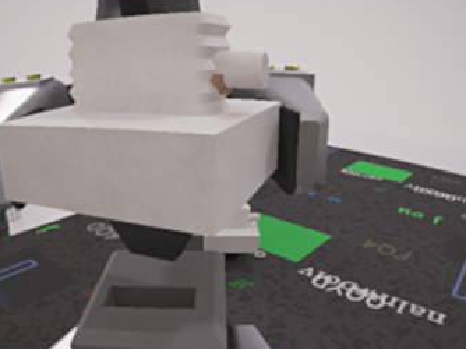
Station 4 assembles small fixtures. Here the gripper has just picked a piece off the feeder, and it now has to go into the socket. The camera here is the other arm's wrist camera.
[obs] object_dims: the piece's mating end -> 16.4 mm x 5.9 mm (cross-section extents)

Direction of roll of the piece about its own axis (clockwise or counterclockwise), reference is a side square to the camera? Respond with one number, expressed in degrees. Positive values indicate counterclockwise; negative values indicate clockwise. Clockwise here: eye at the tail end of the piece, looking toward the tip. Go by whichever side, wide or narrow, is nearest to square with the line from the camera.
-31
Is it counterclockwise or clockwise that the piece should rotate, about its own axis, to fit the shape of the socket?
Counterclockwise
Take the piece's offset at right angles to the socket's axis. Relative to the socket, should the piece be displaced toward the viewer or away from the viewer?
Away from the viewer
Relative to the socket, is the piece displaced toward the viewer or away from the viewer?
Toward the viewer
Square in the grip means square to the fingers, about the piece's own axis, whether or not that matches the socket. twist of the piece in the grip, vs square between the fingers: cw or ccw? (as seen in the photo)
cw
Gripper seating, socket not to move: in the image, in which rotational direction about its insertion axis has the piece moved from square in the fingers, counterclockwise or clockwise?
Clockwise
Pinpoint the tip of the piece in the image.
(155, 253)
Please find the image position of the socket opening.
(150, 295)
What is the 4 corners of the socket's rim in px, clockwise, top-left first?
(111, 284), (196, 286), (194, 307), (103, 305)
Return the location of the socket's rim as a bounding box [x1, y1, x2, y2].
[103, 284, 196, 307]
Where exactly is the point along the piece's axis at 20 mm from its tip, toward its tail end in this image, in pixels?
(149, 149)
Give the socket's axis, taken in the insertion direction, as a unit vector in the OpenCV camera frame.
[0.00, 0.93, 0.36]
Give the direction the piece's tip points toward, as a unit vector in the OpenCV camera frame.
[0.00, 0.93, 0.36]
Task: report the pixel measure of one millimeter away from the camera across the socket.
2.6
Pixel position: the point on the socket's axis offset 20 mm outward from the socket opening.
(143, 206)
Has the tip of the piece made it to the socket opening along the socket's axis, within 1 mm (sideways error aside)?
No
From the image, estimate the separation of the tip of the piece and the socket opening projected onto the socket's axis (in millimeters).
11.9
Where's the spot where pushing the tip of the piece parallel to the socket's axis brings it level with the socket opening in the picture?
(159, 305)
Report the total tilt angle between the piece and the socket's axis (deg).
0
